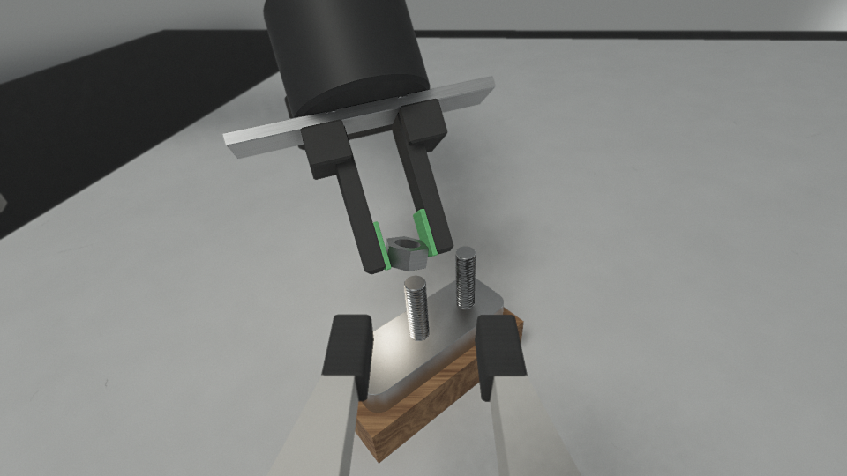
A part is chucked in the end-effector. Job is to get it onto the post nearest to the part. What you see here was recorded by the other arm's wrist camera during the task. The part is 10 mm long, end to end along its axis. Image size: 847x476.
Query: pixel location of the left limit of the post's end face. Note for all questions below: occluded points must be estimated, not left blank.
(404, 283)
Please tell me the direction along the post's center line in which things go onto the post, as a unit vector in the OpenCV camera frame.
[0.06, 0.79, 0.61]
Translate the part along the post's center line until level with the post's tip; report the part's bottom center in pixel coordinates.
(408, 292)
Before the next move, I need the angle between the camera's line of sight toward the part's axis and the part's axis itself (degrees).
69 degrees
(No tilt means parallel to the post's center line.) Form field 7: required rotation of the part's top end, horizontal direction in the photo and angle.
Left, 12°
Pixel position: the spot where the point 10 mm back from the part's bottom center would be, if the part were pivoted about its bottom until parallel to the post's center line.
(403, 247)
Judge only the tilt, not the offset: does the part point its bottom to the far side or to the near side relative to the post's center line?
near side
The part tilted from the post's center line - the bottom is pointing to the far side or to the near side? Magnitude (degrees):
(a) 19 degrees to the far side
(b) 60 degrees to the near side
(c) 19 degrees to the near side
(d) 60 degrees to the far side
c
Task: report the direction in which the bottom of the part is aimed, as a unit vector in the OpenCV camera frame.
[-0.13, 0.94, 0.31]
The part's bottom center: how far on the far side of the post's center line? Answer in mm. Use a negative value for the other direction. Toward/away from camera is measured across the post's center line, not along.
-7.0
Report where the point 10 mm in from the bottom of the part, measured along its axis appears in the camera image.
(407, 243)
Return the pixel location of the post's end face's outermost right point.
(425, 281)
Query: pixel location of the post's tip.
(414, 282)
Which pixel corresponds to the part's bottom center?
(404, 263)
